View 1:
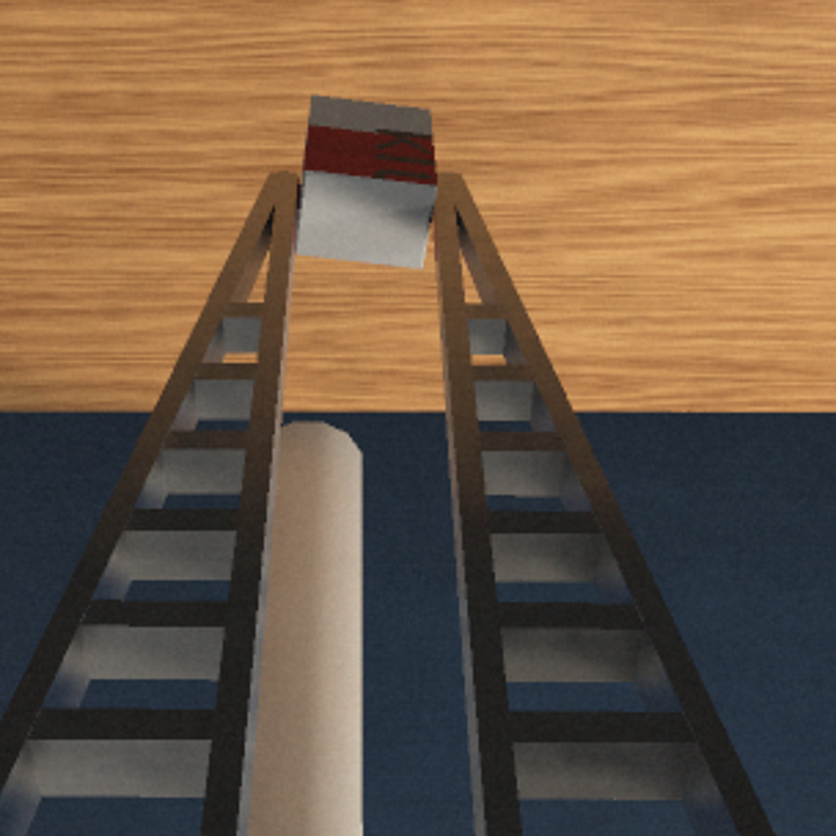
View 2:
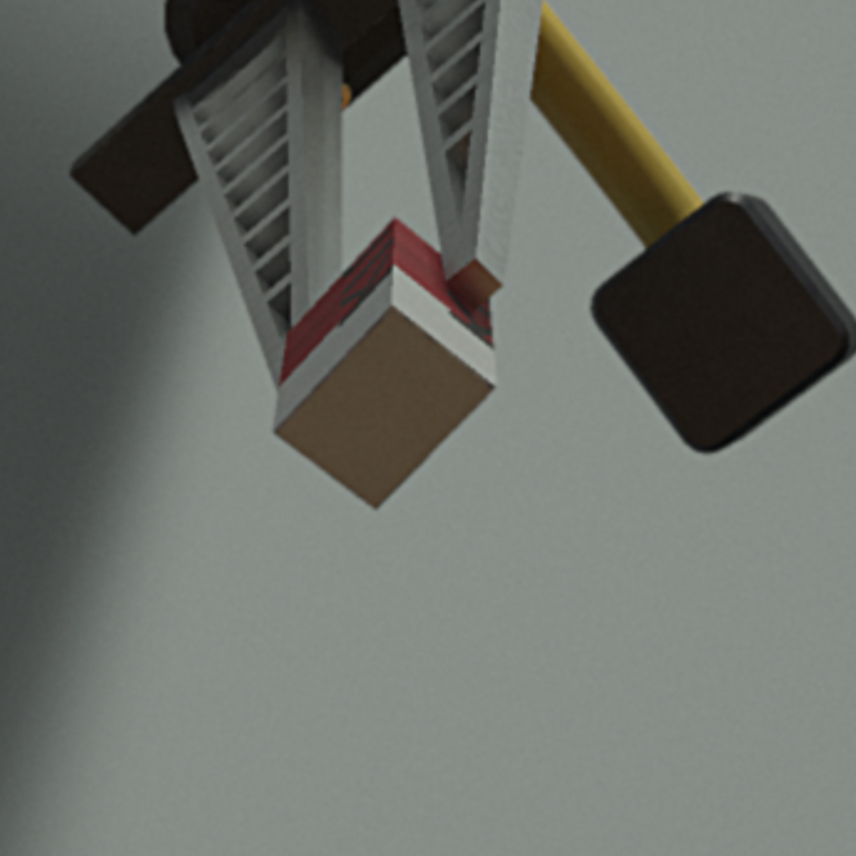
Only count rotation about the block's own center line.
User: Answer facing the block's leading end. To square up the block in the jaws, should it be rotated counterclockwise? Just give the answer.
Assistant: no
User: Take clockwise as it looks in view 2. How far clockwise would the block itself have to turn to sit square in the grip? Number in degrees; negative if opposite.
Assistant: +7
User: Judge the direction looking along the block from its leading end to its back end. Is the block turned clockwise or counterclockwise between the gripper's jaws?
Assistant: counterclockwise
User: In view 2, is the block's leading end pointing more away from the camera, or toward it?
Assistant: toward
